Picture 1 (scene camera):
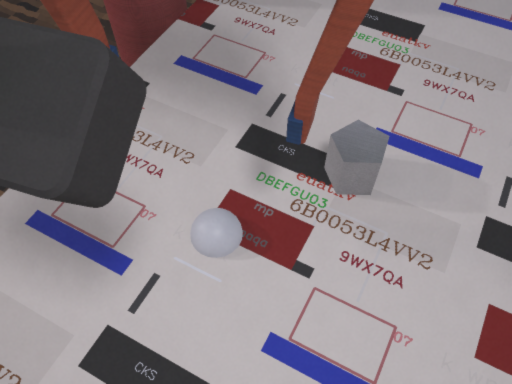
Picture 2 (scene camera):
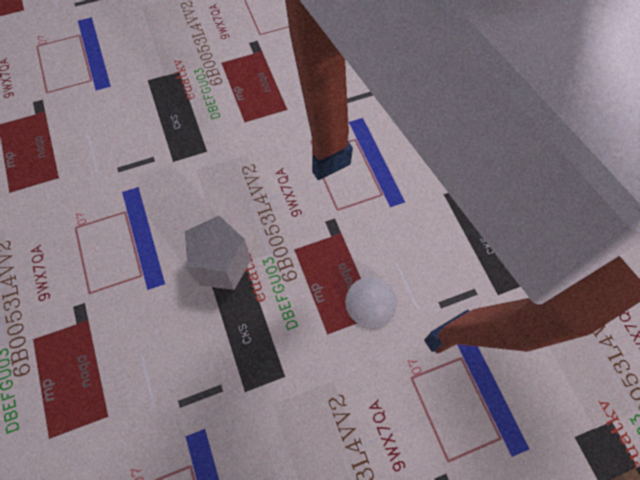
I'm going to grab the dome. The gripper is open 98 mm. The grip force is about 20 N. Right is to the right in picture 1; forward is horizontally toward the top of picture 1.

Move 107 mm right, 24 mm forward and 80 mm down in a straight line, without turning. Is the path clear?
Yes
